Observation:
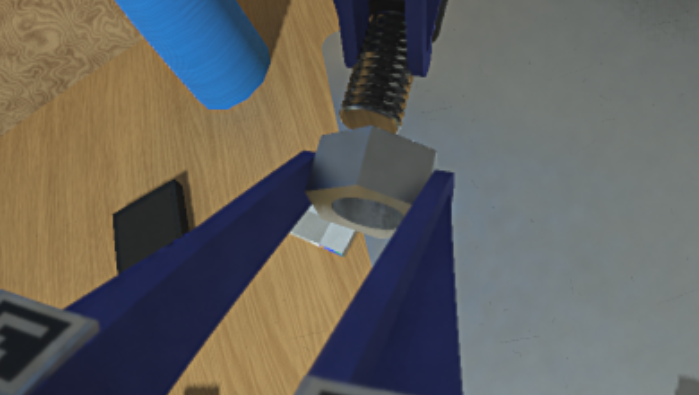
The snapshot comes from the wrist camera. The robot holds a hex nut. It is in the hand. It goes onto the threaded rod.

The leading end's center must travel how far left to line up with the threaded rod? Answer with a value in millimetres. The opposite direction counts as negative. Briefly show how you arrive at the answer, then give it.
Leading end at (382, 158), threaded rod at (369, 124)
Gap along the axis ≈ 12.4 mm
Pushed straight on, it lands at (394, 109)
Its miss has a component of 21.1 px right
Scale that way ≈ 4.19 px/mm
Offset = 21.1 / 4.19 = 5.0 mm
=> 5.0

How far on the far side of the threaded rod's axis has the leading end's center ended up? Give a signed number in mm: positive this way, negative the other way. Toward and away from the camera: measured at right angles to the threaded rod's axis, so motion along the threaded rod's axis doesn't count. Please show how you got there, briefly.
Leading end at (382, 158), threaded rod at (369, 124)
Gap along the axis ≈ 12.4 mm
Pushed straight on, it lands at (394, 109)
Its miss has a component of 21.1 px toward the camera
Scale that way ≈ 1.85 px/mm
Offset = 21.1 / 1.85 = 11.4 mm
=> -11.4

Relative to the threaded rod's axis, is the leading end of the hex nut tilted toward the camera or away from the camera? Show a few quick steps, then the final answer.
If it were straight, the hex nut would be seen about 68° from end-on
It's seen about 65° from end-on
Its rear end leans 68 - 65 = 3° toward the camera, so its leading end points away from the camera
=> Away

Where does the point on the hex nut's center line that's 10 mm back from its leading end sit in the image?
(372, 199)

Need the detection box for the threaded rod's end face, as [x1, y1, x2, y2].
[340, 109, 397, 138]

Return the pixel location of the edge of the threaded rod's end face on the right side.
(397, 131)
